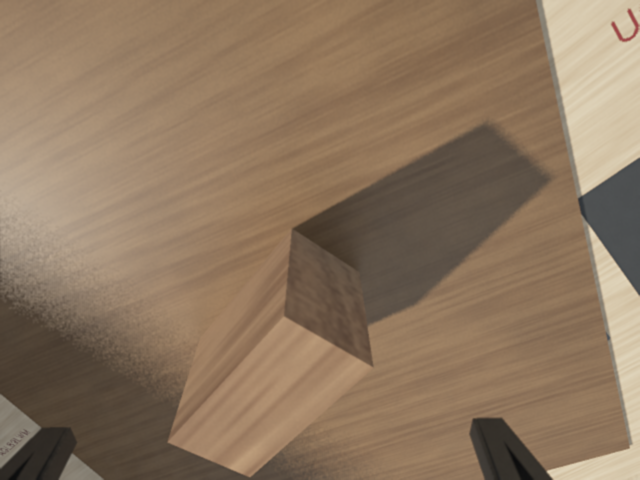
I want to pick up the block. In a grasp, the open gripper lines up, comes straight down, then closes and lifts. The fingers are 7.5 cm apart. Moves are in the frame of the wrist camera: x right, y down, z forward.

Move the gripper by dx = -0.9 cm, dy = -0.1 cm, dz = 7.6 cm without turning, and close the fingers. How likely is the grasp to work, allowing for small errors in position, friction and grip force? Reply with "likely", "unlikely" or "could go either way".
likely

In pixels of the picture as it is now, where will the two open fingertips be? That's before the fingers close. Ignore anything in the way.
[165, 340] and [376, 335]

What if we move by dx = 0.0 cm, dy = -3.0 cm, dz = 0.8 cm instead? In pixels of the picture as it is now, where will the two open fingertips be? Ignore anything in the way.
[95, 271] and [457, 263]
